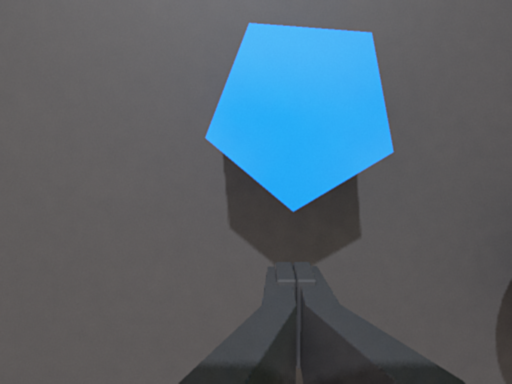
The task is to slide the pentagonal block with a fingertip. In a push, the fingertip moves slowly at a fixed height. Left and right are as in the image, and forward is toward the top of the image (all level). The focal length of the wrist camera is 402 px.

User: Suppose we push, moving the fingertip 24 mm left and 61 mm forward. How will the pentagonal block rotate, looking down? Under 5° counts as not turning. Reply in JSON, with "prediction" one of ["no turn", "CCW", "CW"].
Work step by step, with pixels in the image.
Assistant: The push goes from (292, 302) to (211, 103).
In the image, it goes mostly up.
The center of mass is at (295, 114). Projected to the push's height, it's at (300, 113).
The push's line passes left of the center of mass.
Pushing up, left of the center of mass, turns it clockwise.
Answer: {"prediction": "CW"}
